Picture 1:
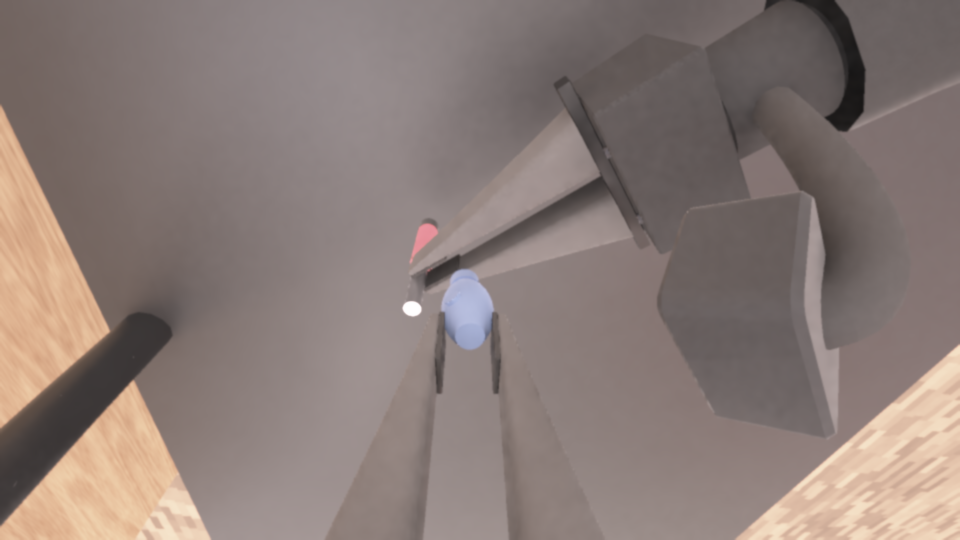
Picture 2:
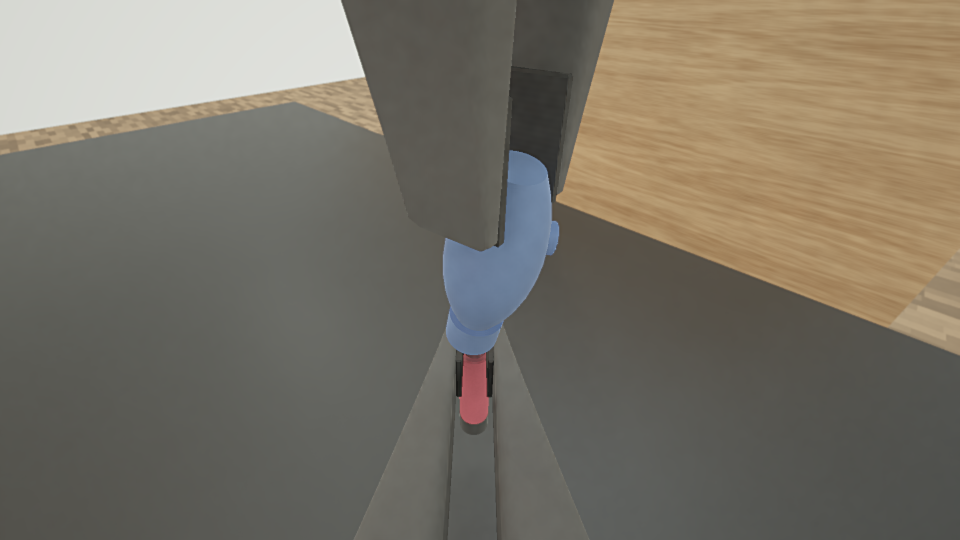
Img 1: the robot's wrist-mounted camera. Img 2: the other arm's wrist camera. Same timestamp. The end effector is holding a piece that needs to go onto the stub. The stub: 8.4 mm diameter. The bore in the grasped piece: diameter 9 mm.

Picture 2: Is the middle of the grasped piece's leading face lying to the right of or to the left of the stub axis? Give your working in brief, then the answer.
Leading end at [471, 332], stub at [475, 267]
Gap along the axis ≈ 1.9 mm
Pushed straight on, it lands at [471, 337]
Its miss has a component of 3.7 px left
Scale that way ≈ 3.37 px/mm
Offset = 3.7 / 3.37 = 1.1 mm
Answer: Left
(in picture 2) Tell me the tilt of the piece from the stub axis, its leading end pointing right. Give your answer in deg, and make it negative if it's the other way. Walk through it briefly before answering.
Leading end at [471, 332]
50 mm back along its center line: [517, 168]
If it were straight, that would be at [472, 141]
The difference has a component of 43.3 px right
At about 5.7 px/mm, that's 43.3 / 5.7 = 7.6 mm
Its tail end leans asin(7.6 / 50) = 9° that way, so its leading end points left
Answer: -9
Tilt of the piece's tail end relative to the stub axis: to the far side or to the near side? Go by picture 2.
Near side
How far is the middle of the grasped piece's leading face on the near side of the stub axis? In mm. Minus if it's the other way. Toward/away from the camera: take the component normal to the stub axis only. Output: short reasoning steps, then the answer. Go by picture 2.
Picture 2: leading end at [471, 332], stub at [475, 267]
Picture 1: leading end at [464, 282], stub at [412, 308]
Let g be the gap along the axis, d the offset away from picture 2's camera, and s the offset to the right in picture 2
s ≈ -1.1 mm
In picture 2 it looks -16.9 mm out along the axis: 0.8 g + 0.6 d = -16.9
In picture 1 it looks 21.1 mm across the axis (right is positive): -0.66 d - 0.75 s = 21.1
Solving: g = 1.9 mm, d = -30.7 mm
Answer: 30.7
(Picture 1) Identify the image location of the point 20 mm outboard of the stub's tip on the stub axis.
[406, 336]
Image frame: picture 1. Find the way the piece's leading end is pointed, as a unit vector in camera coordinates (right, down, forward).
[-0.08, -0.34, 0.94]
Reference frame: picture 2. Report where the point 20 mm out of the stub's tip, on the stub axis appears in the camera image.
[476, 214]
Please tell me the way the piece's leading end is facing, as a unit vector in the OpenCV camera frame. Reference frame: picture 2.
[-0.17, 0.67, 0.72]
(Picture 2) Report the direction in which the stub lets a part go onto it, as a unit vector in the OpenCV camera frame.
[-0.02, 0.80, 0.60]
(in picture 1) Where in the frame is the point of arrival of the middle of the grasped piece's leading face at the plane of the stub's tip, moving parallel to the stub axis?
[464, 280]
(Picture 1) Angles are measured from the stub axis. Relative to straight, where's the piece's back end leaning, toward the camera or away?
It's leaning toward the camera.
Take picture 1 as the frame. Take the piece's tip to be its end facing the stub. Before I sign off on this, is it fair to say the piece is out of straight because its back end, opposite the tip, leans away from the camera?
No
